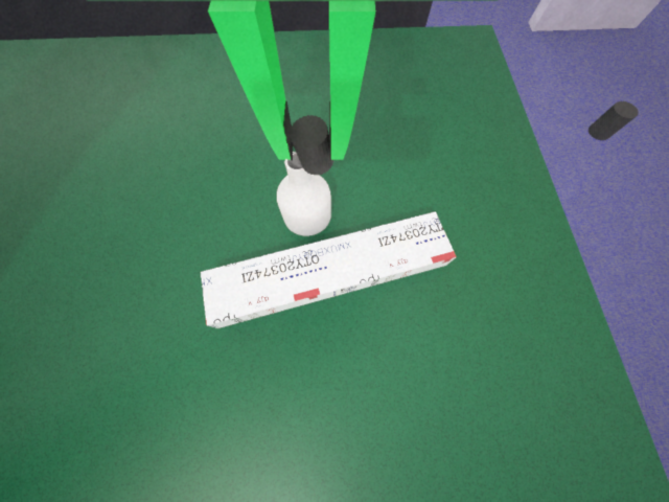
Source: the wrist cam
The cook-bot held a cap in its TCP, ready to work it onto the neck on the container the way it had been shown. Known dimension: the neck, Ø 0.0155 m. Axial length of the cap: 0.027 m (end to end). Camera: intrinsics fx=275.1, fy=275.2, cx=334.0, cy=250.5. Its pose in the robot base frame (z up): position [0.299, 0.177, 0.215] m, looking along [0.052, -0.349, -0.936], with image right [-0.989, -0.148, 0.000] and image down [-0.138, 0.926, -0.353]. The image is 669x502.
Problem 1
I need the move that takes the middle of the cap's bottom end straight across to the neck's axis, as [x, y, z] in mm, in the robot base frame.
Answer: [13.2, 0.5, 0.0]

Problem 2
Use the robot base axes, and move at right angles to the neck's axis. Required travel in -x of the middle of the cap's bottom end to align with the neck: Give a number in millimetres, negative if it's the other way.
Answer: -13.2

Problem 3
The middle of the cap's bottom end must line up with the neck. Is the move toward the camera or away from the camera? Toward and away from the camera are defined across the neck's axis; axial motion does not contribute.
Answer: away

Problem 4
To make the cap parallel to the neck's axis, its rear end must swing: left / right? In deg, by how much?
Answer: 8 degrees right

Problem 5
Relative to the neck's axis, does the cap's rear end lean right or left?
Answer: left

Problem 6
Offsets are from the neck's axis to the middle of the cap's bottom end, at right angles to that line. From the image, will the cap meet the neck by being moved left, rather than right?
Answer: Yes

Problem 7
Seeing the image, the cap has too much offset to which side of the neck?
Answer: The right

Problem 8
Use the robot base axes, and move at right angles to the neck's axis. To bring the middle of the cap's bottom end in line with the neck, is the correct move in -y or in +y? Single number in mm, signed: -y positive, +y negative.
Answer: -0.5

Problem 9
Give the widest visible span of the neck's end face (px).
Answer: 24

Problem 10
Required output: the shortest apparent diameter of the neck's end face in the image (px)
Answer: 20

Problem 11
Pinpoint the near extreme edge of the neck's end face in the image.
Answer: [298, 171]

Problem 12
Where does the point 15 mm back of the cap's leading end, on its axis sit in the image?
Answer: [312, 145]

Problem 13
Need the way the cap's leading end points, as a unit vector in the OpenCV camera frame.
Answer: [0.11, 0.24, 0.96]

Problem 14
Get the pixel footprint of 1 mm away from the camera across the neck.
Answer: 1.3

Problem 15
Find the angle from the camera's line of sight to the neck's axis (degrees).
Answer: 39

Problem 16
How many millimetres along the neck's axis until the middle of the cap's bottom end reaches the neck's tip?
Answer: 2.7 mm

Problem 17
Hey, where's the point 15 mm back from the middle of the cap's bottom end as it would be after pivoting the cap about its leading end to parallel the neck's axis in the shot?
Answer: [315, 143]

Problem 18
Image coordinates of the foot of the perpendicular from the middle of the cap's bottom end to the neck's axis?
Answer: [296, 158]

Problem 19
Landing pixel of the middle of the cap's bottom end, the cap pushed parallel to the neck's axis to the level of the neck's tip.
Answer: [317, 163]
